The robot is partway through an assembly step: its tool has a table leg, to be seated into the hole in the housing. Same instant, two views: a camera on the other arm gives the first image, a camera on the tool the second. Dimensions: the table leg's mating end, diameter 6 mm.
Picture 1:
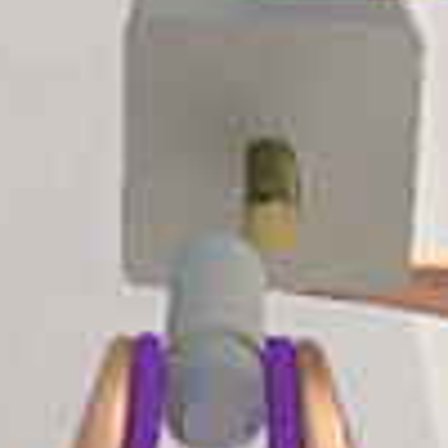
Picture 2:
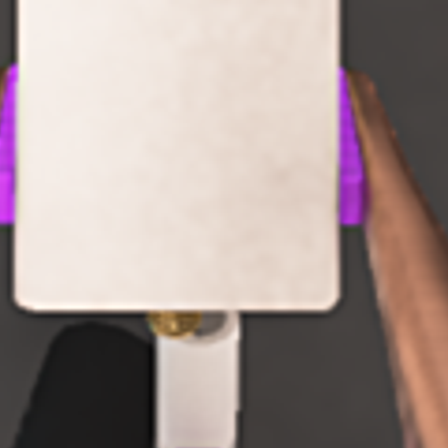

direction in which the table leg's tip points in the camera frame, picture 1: [-0.01, 0.27, -0.96]
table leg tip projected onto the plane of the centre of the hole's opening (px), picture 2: (174, 351)
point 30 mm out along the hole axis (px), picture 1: (218, 138)
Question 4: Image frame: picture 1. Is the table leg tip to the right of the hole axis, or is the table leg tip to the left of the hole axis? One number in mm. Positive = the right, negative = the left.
5.7
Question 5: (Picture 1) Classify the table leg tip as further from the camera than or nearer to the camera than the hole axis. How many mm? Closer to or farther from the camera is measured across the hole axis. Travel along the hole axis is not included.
2.6 mm nearer
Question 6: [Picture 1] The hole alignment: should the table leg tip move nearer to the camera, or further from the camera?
further
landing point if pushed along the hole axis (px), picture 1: (274, 250)
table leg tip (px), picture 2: (174, 321)
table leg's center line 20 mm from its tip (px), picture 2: (176, 167)
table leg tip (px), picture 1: (273, 228)
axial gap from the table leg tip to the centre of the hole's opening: 4.2 mm
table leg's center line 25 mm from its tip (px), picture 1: (268, 119)
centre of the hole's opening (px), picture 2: (198, 316)
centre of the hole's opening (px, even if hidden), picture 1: (216, 274)
